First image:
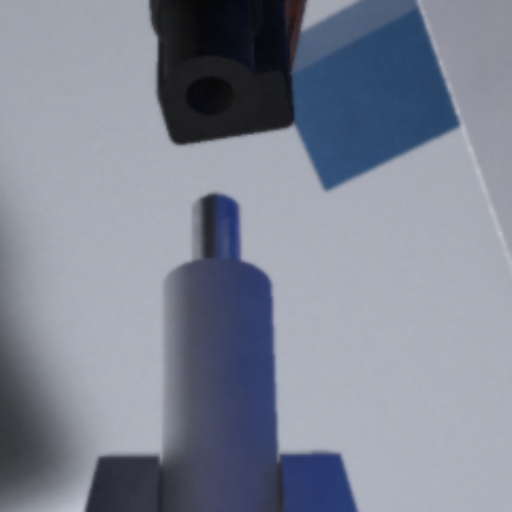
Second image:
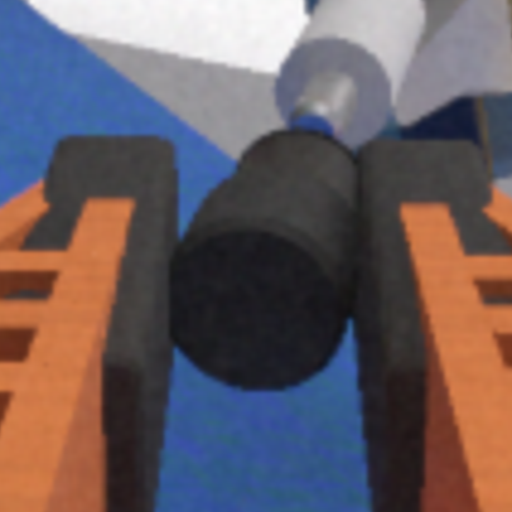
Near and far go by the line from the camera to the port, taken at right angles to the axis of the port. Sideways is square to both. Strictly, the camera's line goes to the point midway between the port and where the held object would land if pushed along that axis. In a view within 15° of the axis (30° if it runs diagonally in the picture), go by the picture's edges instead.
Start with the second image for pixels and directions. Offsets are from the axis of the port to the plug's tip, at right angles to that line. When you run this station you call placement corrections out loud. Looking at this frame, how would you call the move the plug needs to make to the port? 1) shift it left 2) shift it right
2

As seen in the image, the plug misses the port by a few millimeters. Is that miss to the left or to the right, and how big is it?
To the left, 1 mm

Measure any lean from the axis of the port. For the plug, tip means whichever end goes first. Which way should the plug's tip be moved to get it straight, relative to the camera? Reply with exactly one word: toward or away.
toward

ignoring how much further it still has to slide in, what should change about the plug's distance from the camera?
make it closer

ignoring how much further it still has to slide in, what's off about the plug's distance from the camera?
it's too far

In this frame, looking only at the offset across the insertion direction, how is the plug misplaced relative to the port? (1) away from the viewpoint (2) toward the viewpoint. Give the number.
1
